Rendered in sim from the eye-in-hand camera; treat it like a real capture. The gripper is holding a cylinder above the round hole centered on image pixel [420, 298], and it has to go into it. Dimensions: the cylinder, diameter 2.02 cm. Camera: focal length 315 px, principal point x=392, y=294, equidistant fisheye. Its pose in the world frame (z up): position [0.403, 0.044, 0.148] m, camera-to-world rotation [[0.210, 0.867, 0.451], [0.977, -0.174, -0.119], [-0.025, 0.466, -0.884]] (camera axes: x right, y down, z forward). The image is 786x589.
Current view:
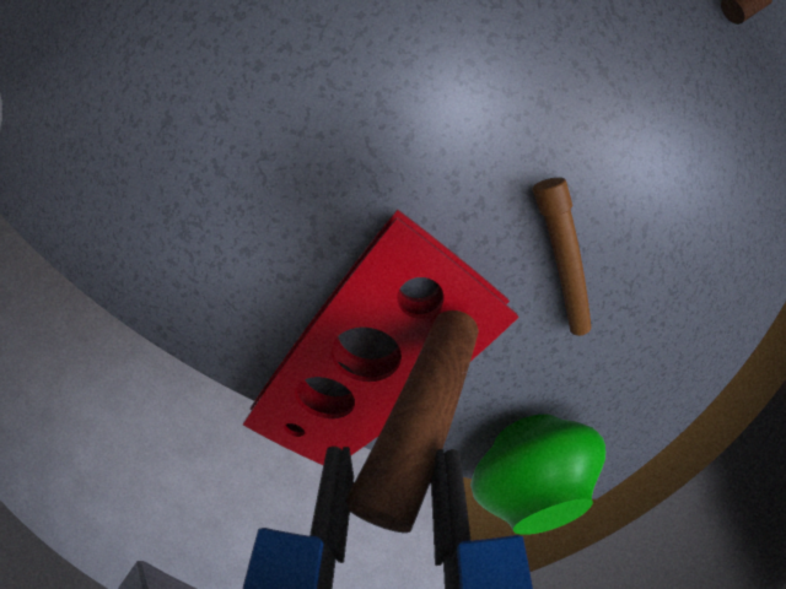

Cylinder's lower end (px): x=455, y=328
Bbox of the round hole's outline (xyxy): [397, 277, 443, 318]
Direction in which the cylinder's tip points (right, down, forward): [0.37, -0.52, 0.77]
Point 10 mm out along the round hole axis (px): x=421, y=310
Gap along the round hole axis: 5.4 mm
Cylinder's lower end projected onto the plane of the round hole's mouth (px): x=454, y=322
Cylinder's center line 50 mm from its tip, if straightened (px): x=476, y=415
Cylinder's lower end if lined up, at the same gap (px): x=421, y=304
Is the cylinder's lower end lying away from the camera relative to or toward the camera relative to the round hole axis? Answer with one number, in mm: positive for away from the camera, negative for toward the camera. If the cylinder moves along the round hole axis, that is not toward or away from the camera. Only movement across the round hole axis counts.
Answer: +15.6
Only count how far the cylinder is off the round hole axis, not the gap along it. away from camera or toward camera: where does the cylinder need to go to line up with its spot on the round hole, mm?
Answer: toward camera, 15.6 mm
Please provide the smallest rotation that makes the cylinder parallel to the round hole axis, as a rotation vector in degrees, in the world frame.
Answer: [-21, -2, 0]
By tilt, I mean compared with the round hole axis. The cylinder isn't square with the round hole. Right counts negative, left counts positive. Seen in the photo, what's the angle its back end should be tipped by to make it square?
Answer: -21°
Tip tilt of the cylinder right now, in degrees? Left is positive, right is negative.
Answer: -21°
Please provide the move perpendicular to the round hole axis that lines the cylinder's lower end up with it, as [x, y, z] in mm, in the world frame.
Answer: [-15.3, -13.1, 0.0]
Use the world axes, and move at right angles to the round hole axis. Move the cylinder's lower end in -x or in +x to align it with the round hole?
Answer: -x
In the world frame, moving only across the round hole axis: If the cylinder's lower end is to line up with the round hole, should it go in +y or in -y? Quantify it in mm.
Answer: -y, 13.1 mm
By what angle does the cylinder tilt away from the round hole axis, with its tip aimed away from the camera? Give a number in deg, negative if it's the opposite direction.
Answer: -1
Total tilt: 21 deg
